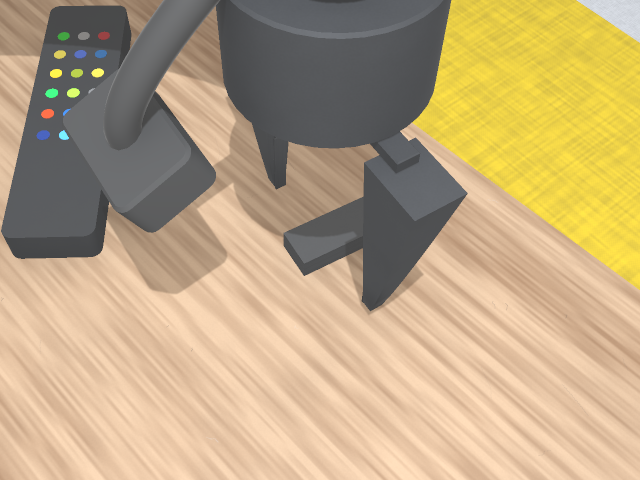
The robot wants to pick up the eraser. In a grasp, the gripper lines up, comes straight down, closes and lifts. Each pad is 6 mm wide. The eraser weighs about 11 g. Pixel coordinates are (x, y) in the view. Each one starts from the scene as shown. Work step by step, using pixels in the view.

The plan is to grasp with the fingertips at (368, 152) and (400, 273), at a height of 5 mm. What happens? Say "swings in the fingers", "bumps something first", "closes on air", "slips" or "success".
Way in: clear.
The fingers overlap it by 7 mm from their tips.
They meet a corner or a slope.
That's too steep for friction to hold.
Answer: slips

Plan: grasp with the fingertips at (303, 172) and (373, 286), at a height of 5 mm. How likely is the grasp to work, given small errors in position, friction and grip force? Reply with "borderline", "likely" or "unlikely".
Way in: clear.
The fingers overlap it by 7 mm from their tips.
Width at the pads: 21 mm
Once gripped, the pads press on it head-on.
Weight: about 11 g
Center of mass: (338, 233), 1 mm horizontally from the middle of where it's gripped
The pads can hold that.
Answer: likely

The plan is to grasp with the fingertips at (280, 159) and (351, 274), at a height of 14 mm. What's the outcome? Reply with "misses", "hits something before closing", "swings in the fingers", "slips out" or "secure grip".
Way in: clear.
Between the pads: nothing. They close 2 mm short of it.
Answer: misses
